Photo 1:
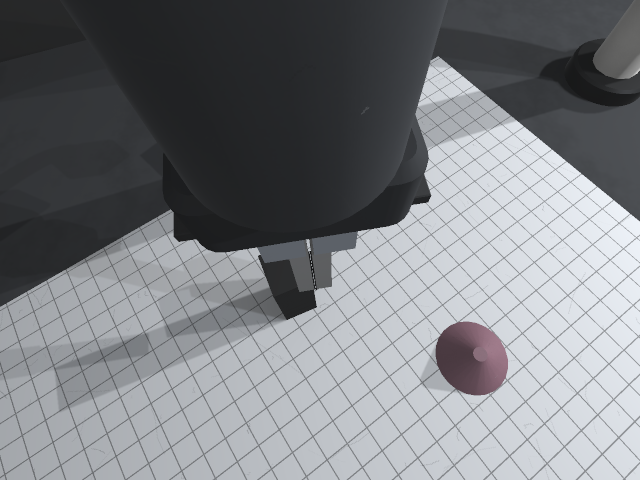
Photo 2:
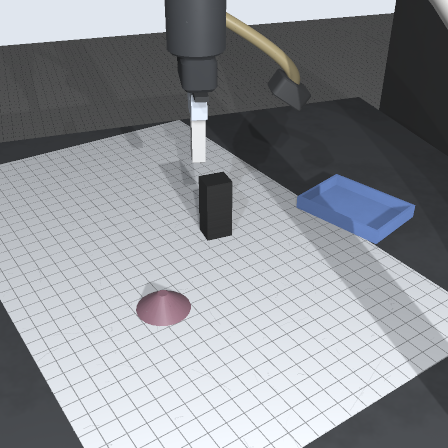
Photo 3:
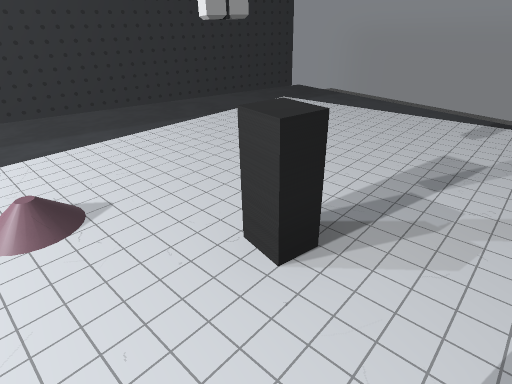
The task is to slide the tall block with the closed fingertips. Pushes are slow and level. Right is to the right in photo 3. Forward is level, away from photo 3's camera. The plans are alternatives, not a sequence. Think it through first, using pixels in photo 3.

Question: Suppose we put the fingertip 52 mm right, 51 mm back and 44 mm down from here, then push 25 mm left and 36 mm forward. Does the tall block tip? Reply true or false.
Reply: Center of mass: (280, 181)
Path: (351, 138) to (281, 117)
The push is 76 mm up, and the edge of the base is 17 mm past the center of mass.
Tipping takes table friction over about 0.2, and most tables have more.
Answer: true

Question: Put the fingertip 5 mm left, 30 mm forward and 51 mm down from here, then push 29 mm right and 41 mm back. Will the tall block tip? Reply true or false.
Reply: Center of mass: (280, 181)
Path: (226, 112) to (274, 129)
The push is 69 mm up, and the edge of the base is 17 mm past the center of mass.
Tipping takes table friction over about 0.2, and most tables have more.
Answer: true
